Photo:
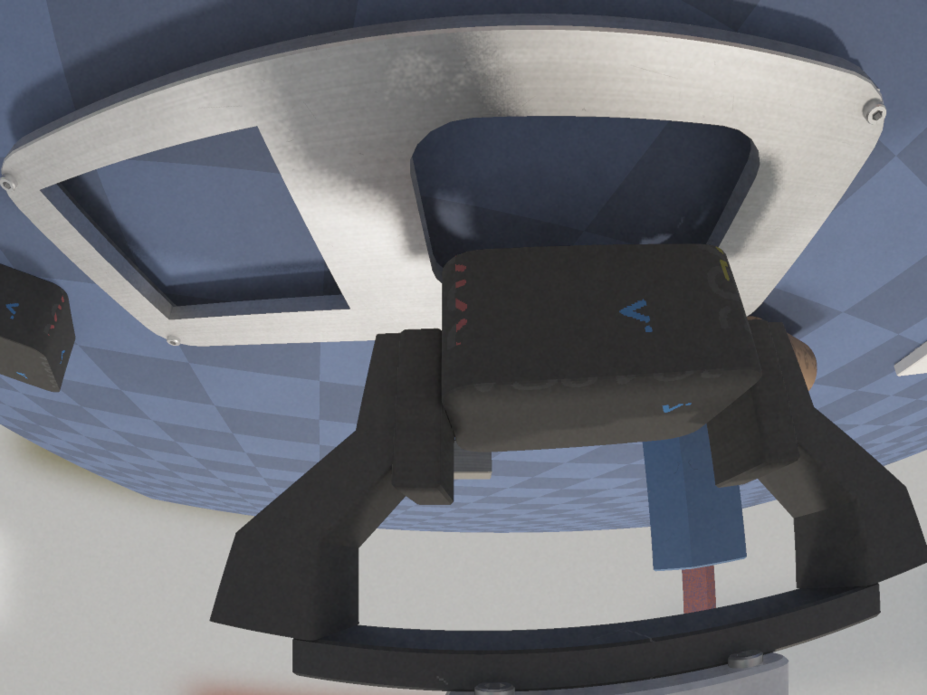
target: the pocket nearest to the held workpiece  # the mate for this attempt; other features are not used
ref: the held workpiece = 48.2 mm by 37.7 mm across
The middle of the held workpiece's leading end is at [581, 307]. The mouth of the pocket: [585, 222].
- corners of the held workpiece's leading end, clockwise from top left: [437, 250], [737, 243], [671, 345], [458, 356]
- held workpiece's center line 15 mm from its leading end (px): [592, 383]
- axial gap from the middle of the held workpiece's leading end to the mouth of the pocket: 8.9 mm
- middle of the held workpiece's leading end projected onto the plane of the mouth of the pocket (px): [575, 267]

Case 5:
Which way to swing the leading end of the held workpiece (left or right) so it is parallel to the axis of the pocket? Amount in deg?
1° right

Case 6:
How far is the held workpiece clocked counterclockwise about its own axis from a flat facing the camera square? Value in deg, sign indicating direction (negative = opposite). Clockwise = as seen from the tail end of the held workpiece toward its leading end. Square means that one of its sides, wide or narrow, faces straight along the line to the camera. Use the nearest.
-12

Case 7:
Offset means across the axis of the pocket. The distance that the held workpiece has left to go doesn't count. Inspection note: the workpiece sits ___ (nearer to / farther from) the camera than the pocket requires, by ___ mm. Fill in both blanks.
Farther from, 12.9 mm
